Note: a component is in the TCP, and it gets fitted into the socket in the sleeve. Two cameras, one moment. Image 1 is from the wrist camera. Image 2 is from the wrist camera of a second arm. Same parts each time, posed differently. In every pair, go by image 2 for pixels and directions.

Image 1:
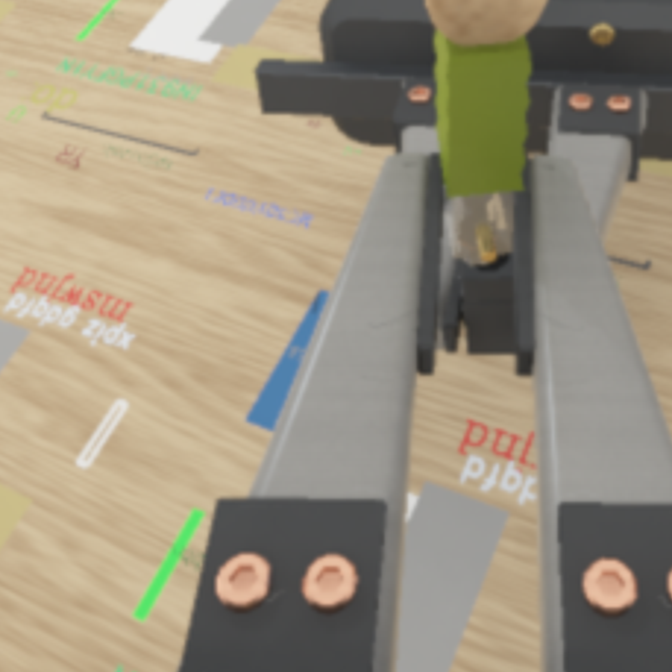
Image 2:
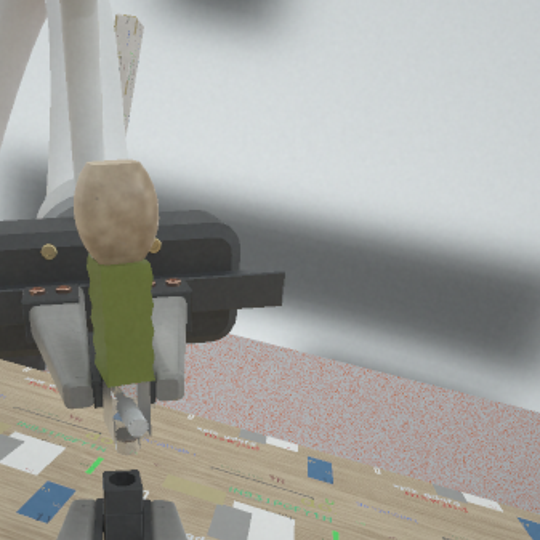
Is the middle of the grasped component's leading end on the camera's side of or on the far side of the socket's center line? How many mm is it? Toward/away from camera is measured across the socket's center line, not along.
3 mm to the far side
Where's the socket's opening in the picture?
(122,479)
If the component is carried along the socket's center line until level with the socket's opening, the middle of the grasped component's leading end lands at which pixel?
(128,471)

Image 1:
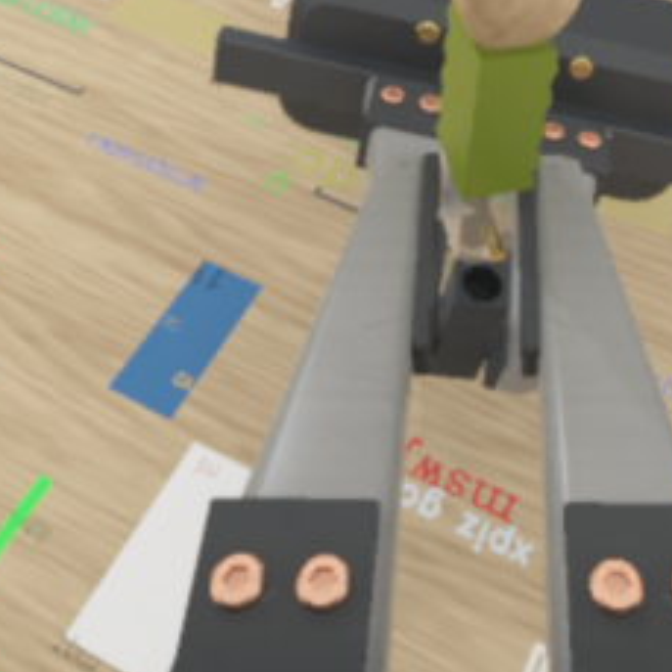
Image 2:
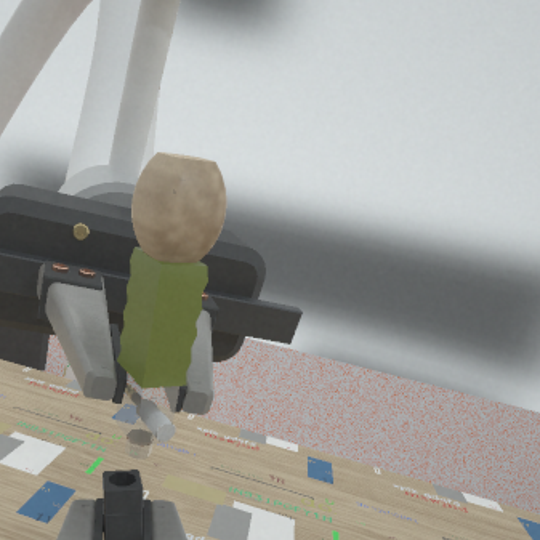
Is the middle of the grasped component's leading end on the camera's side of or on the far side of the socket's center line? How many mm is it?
1 mm to the camera's side
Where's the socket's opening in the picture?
(122,479)
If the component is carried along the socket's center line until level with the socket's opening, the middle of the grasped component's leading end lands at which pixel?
(137,480)

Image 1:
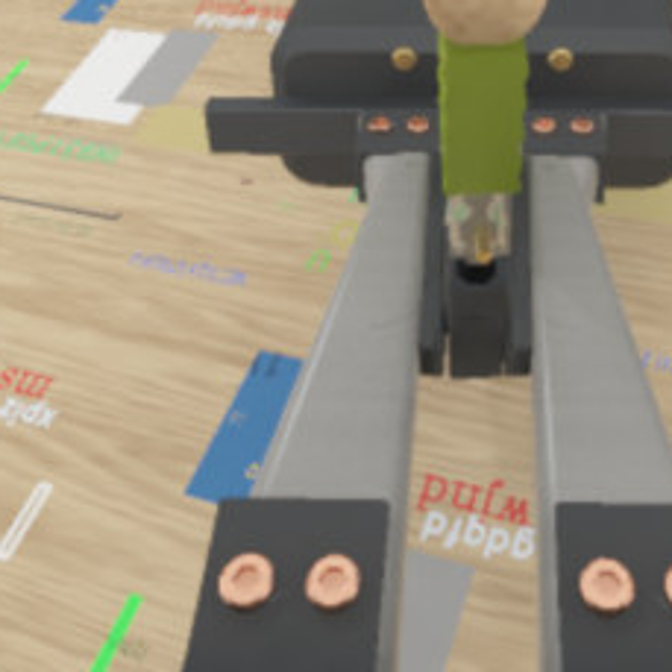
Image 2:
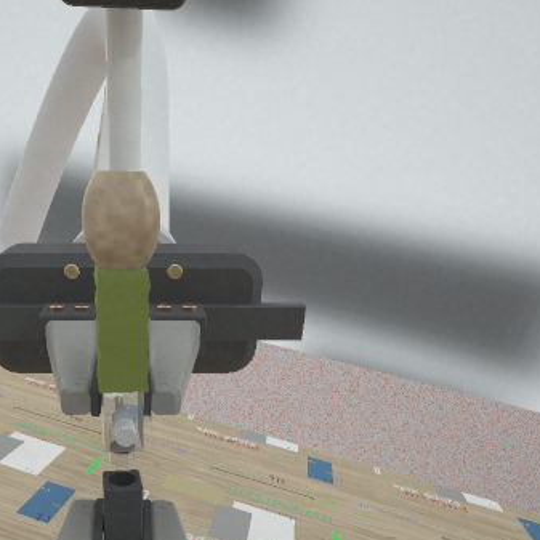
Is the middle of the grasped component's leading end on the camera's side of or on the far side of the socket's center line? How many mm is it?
0 mm
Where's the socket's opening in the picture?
(122,479)
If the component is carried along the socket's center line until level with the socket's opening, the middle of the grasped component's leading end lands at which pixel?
(122,478)

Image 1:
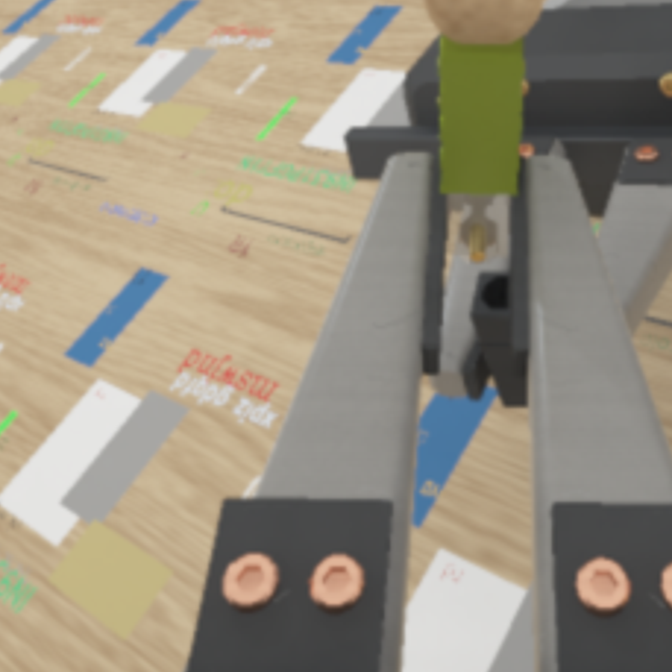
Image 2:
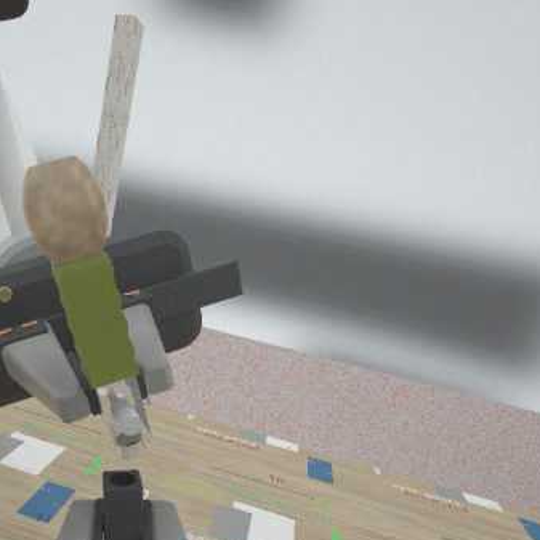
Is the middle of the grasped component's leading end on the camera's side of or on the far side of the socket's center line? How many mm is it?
2 mm to the camera's side
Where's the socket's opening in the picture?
(122,479)
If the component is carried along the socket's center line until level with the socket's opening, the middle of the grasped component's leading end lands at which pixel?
(133,482)

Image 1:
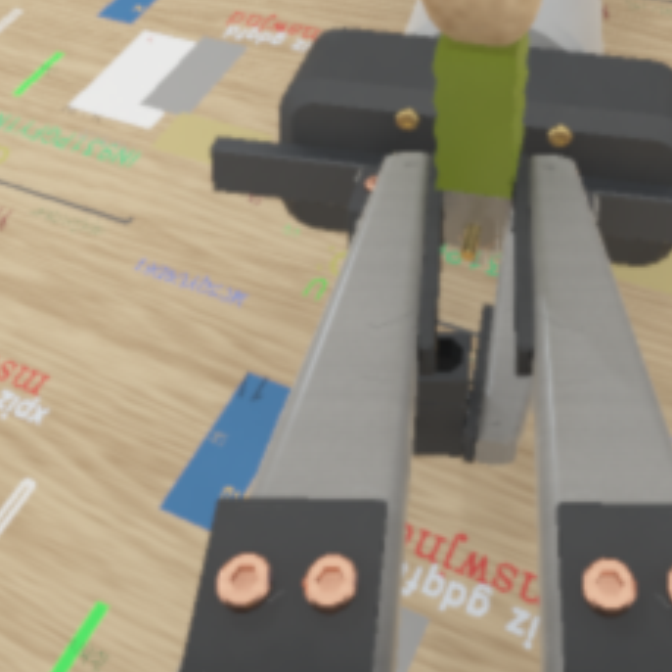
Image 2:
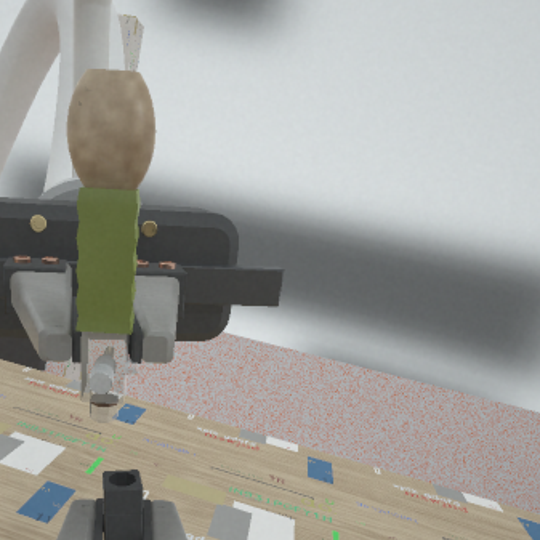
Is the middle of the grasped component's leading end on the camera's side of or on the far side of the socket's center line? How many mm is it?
6 mm to the camera's side
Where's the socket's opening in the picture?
(122,479)
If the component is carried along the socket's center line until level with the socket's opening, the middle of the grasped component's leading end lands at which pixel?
(105,494)

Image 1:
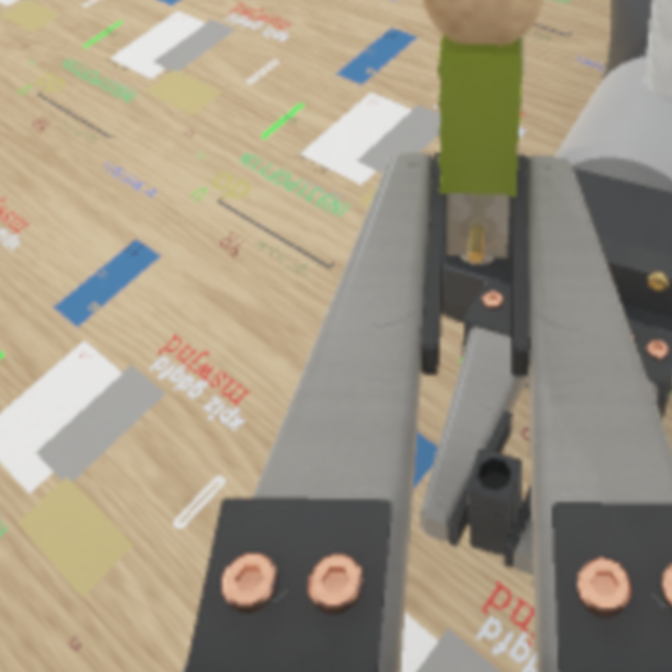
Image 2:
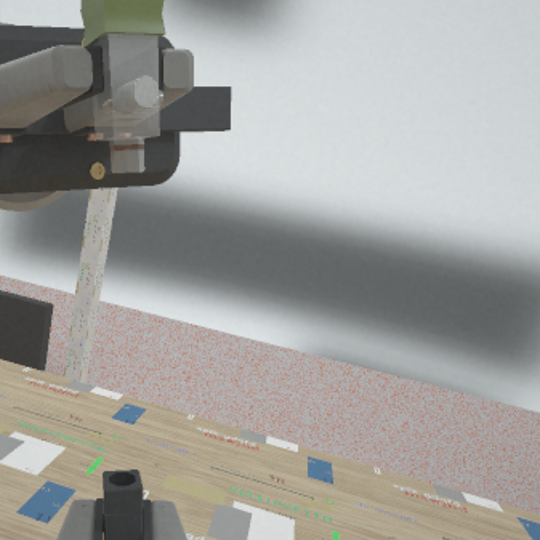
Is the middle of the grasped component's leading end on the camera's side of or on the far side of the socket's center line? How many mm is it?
1 mm to the camera's side
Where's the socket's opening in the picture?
(122,479)
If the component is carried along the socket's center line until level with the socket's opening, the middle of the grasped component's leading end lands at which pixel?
(128,480)
